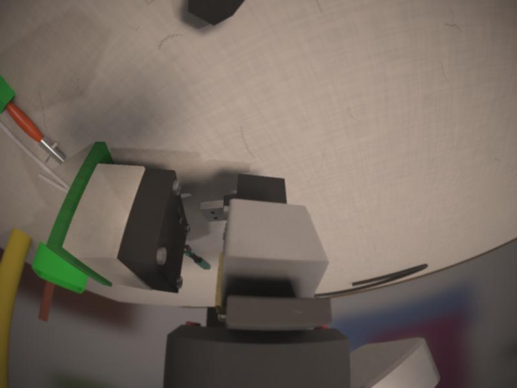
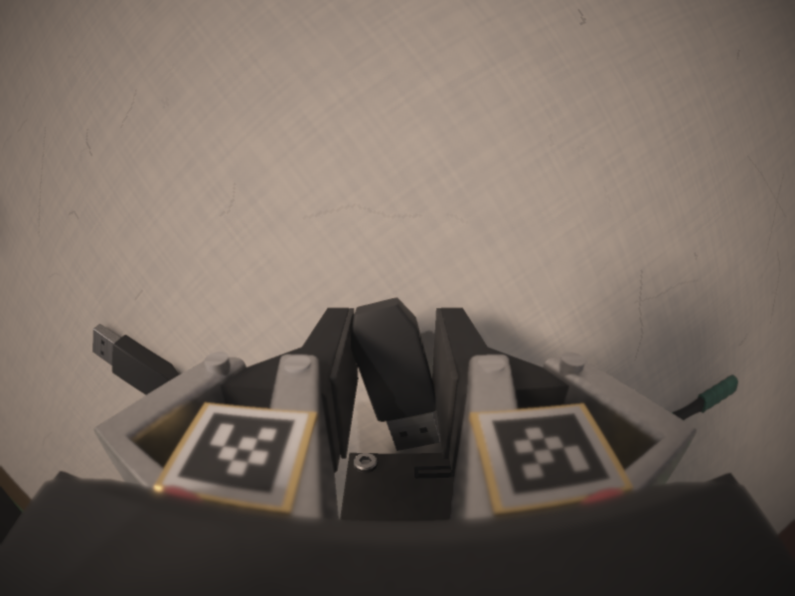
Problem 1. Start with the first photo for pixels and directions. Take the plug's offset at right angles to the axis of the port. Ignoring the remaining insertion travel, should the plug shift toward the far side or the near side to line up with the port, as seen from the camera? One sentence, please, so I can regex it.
It should shift toward the far side.
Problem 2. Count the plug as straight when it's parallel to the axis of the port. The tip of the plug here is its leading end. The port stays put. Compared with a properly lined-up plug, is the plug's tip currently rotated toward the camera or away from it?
The tip is rotated 11° away from the camera.
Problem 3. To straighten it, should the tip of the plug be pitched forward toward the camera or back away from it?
The tip should be pitched forward toward the camera.
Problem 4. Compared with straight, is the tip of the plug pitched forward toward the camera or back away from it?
The tip is pitched back away from the camera.
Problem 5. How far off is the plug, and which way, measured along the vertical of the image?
2.7 mm toward the top
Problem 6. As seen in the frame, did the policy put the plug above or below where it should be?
Above
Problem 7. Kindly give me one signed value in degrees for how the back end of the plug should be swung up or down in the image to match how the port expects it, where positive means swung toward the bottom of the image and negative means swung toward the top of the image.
+10°
